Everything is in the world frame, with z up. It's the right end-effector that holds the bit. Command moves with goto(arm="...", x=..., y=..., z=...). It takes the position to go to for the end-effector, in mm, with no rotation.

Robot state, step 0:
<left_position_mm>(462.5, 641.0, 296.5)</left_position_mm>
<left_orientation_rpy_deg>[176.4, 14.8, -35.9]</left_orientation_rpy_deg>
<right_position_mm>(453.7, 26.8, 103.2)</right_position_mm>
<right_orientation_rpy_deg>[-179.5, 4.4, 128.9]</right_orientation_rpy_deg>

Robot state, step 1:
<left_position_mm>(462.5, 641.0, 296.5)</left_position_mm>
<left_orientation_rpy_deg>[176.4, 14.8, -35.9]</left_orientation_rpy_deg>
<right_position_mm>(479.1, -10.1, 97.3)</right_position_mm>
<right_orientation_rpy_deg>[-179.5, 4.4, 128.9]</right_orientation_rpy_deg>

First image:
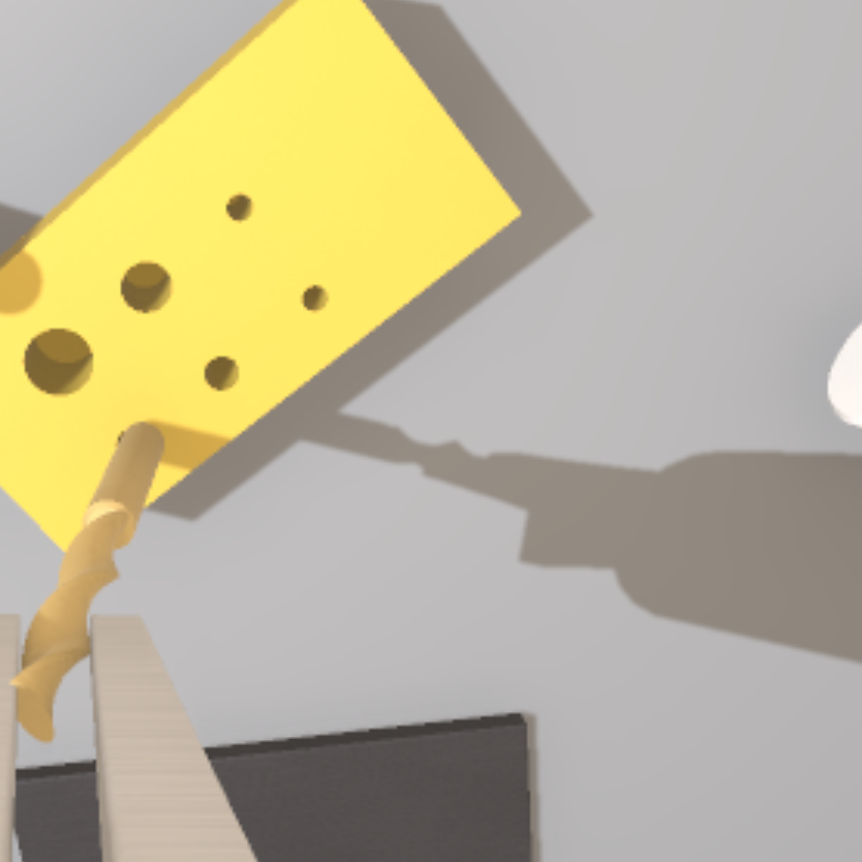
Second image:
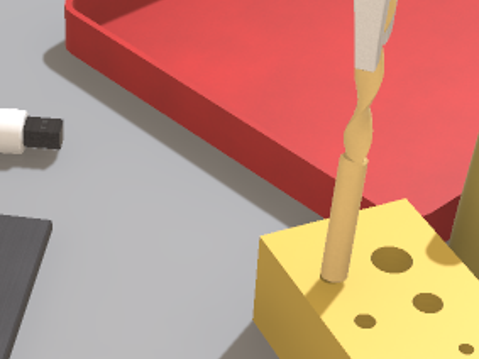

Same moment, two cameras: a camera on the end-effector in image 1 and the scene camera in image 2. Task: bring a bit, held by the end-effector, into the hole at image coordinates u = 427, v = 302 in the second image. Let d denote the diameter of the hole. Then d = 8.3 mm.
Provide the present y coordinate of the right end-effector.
-10.1 mm
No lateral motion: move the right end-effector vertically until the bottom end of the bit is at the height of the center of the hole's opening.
goto(arm="right", x=479.1, y=-10.1, z=95.7)
